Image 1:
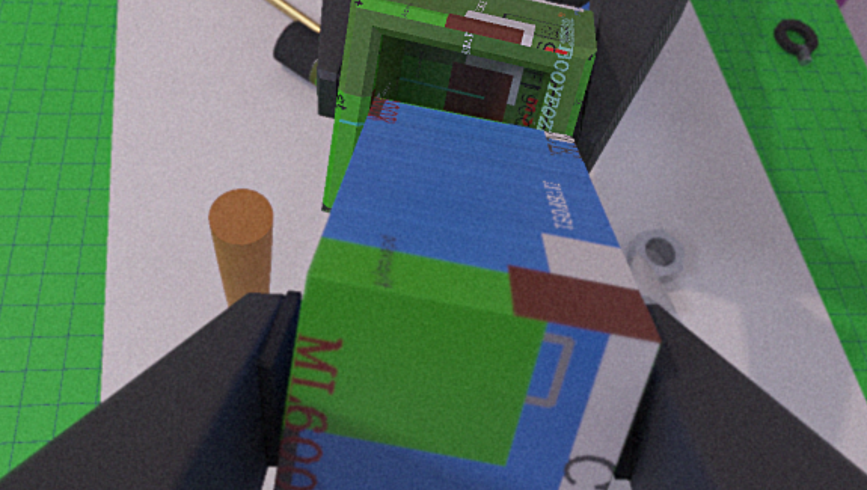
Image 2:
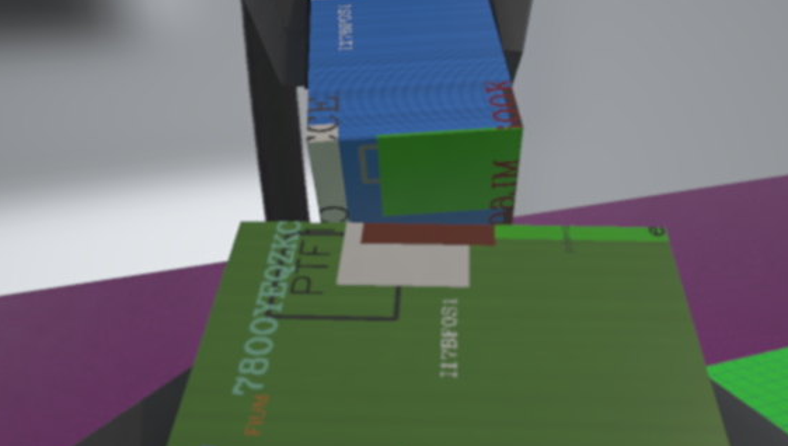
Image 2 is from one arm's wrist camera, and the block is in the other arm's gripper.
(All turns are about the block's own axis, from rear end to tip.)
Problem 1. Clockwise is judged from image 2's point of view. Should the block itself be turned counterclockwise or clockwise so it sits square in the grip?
Clockwise
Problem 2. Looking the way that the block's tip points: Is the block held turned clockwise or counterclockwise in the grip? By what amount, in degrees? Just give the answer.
Clockwise, 11°
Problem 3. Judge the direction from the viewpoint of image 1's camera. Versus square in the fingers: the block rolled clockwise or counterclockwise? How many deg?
Clockwise, 11°
